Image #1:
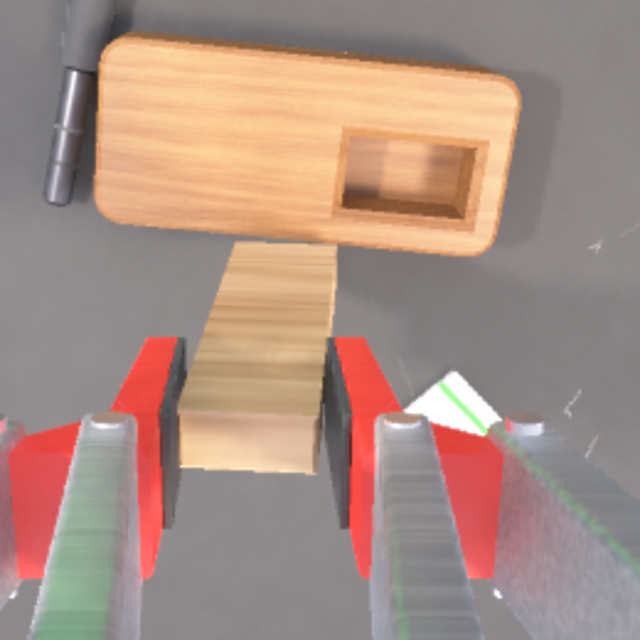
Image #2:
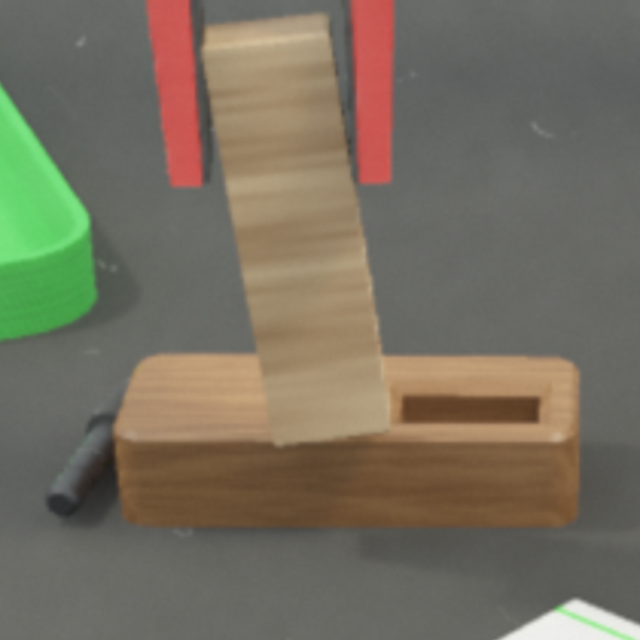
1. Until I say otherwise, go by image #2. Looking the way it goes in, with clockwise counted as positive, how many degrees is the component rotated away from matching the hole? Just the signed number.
-6

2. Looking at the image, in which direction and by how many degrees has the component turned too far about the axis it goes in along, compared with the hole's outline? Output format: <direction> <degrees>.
counterclockwise 6

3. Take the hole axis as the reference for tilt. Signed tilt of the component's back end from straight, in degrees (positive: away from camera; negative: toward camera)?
-5°

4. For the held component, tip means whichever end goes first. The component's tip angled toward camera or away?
away

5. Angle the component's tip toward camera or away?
toward

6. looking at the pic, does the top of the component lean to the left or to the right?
left

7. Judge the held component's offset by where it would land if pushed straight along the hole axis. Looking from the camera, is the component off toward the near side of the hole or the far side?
Near side

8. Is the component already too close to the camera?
Yes

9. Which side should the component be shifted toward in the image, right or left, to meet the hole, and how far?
Right, 25.1 mm

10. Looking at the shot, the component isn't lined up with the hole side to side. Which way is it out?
Left
